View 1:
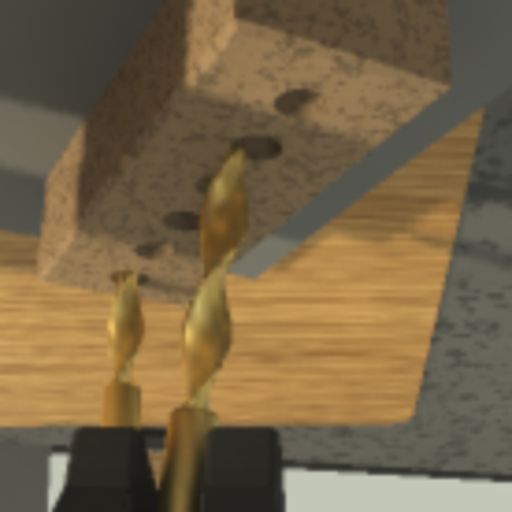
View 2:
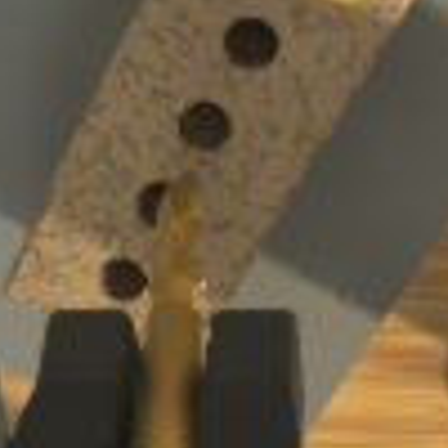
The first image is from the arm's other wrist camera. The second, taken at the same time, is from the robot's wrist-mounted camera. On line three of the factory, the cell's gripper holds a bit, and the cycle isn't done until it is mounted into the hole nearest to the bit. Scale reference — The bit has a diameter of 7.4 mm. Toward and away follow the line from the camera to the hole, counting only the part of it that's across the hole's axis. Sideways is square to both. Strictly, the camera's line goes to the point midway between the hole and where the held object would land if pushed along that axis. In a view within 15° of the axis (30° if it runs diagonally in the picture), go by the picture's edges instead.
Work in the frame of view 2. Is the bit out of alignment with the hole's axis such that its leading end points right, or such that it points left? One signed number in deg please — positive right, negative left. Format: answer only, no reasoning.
-5.2
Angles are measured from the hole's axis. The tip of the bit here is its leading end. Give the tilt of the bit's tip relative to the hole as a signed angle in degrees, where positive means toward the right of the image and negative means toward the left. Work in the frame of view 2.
-5.2°
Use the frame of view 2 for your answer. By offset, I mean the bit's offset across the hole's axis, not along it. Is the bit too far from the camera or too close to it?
Too close to the camera, by 3.6 mm.
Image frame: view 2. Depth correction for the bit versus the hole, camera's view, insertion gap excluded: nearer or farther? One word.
farther
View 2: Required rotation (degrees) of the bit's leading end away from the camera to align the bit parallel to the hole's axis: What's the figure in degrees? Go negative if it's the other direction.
-2.8
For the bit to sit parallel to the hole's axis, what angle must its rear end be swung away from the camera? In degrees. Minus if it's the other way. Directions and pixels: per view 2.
2.8
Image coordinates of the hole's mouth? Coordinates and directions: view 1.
[256, 148]
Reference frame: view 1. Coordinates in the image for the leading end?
[234, 158]
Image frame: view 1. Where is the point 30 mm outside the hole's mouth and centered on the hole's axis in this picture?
[250, 334]
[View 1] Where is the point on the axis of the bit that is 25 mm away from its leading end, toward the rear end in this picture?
[210, 310]
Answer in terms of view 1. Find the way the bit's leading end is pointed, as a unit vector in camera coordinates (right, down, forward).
[0.09, -0.97, 0.23]
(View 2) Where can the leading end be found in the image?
[184, 191]
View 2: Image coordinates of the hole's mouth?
[162, 205]
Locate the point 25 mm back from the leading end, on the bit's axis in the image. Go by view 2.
[178, 267]
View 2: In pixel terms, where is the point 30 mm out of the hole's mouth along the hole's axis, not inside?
[128, 304]
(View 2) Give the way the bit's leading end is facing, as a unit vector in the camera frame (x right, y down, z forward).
[-0.12, -0.49, 0.86]
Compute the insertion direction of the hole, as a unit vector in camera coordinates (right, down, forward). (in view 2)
[-0.02, -0.51, 0.86]
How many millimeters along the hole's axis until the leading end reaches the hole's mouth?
0.4 mm
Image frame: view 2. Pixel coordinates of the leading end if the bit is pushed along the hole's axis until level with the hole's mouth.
[184, 190]
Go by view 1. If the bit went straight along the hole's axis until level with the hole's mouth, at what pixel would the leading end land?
[234, 156]
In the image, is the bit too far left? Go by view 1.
Yes
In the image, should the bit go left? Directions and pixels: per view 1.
No
